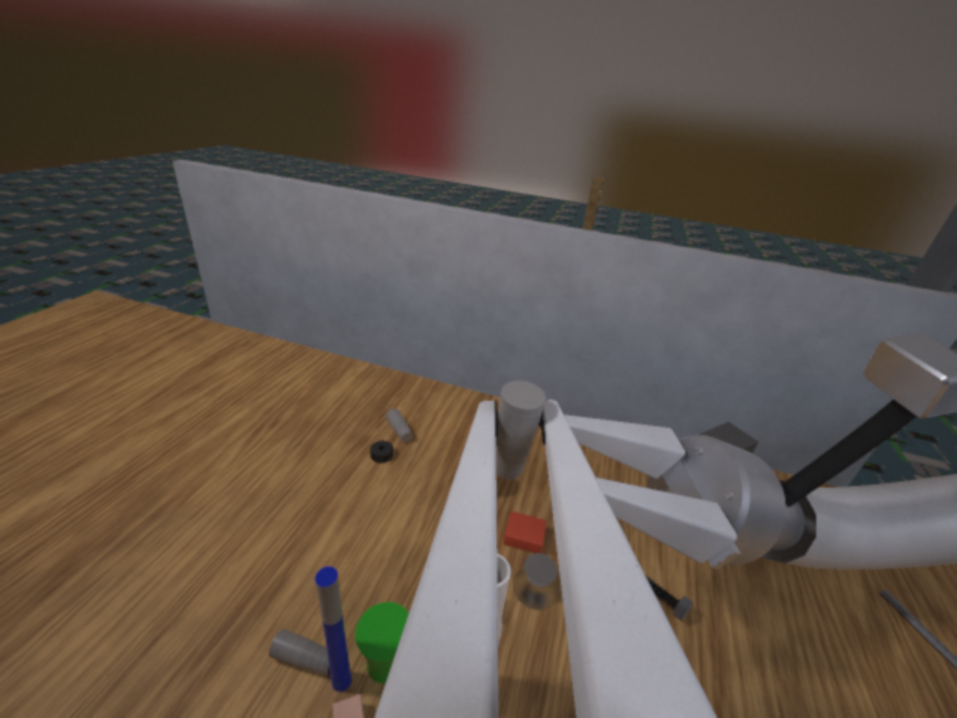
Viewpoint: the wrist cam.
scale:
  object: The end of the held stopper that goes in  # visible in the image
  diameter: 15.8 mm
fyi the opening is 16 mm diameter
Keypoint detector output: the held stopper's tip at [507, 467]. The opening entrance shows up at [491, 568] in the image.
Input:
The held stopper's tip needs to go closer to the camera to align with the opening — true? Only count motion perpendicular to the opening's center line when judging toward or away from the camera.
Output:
yes
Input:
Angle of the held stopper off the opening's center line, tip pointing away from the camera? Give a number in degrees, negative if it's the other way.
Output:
3
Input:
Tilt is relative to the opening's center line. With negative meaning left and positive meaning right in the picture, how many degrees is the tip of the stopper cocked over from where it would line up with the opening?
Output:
-2°
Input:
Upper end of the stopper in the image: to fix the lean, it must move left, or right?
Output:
left
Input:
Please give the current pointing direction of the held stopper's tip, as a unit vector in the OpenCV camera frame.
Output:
[-0.11, 0.81, 0.57]
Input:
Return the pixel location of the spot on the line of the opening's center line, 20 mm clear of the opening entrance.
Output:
[496, 543]
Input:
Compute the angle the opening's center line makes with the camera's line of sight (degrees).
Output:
34
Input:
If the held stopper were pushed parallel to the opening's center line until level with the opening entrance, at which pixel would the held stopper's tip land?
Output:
[492, 560]
